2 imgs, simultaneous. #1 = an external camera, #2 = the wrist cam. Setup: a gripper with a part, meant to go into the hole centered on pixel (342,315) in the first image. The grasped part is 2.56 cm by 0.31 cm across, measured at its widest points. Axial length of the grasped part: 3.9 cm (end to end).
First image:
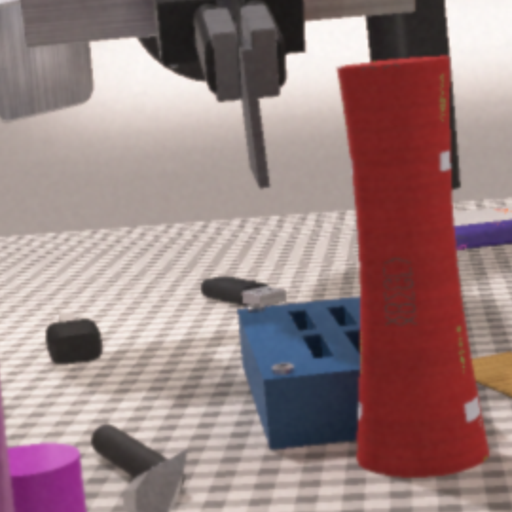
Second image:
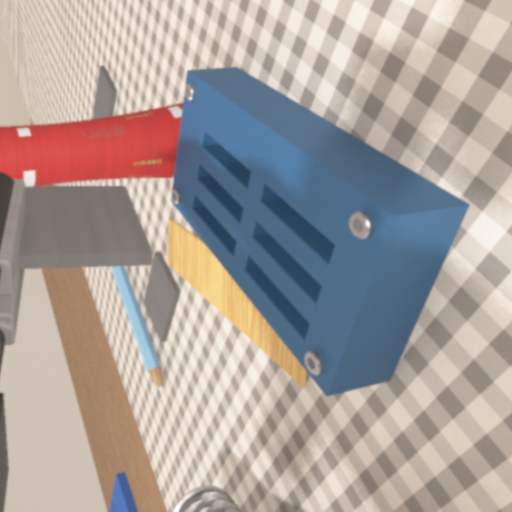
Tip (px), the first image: (259, 177)
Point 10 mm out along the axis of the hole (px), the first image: (339, 281)
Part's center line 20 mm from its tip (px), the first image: (251, 109)
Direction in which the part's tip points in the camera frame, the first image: [0.13, 0.95, 0.29]
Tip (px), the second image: (137, 221)
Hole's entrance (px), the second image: (282, 259)
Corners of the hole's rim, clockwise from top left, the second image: (255, 220), (320, 286), (315, 303), (251, 236)
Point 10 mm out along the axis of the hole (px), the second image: (248, 265)
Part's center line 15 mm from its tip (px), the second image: (66, 222)
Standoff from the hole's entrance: 4.2 cm
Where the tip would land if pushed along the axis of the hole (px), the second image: (309, 198)
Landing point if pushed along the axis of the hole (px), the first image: (272, 320)
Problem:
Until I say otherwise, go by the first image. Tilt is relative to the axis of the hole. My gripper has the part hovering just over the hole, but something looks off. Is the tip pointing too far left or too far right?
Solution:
Too far right.
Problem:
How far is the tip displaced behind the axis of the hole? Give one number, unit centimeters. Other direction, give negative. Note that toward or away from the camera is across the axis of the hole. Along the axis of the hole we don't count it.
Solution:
0.1
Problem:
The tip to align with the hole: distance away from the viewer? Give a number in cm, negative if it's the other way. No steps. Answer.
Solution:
-0.1
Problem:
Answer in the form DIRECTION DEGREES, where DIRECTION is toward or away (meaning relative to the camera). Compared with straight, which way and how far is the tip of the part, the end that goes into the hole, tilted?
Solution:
away 8
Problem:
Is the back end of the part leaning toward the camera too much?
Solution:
Yes
